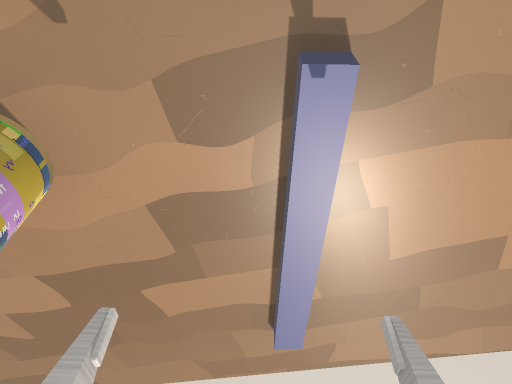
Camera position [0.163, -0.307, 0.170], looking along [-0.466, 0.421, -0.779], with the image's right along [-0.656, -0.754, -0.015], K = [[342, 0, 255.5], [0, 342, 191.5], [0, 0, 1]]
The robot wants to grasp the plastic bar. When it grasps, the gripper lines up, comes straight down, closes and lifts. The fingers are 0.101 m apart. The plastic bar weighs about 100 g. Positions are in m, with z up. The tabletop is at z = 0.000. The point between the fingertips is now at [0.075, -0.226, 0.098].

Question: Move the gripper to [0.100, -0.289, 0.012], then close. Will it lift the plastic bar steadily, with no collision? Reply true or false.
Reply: true

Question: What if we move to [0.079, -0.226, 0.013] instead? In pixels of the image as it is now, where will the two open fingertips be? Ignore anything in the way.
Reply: [160, 173] and [337, 179]

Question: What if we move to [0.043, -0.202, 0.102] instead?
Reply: [143, 369] and [369, 376]

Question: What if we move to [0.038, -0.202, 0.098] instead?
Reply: [154, 365] and [372, 371]

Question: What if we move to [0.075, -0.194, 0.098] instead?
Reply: [71, 339] and [311, 346]

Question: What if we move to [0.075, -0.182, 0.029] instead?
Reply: [112, 233] and [282, 238]

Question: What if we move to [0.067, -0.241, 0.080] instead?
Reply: [170, 267] and [412, 275]
